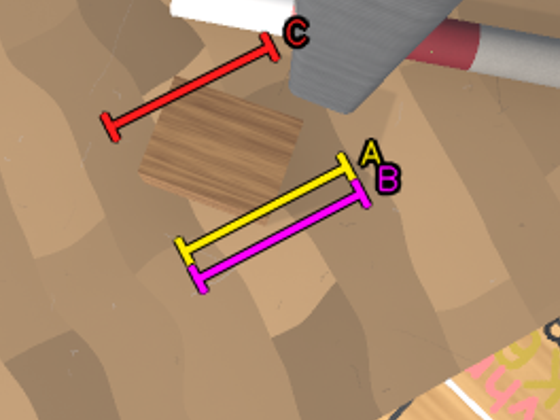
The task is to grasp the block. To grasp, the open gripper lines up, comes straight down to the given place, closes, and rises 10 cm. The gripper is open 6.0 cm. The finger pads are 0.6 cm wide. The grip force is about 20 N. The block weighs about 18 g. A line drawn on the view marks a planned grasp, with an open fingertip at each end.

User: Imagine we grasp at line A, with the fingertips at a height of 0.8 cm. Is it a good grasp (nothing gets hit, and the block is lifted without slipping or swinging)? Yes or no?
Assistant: No
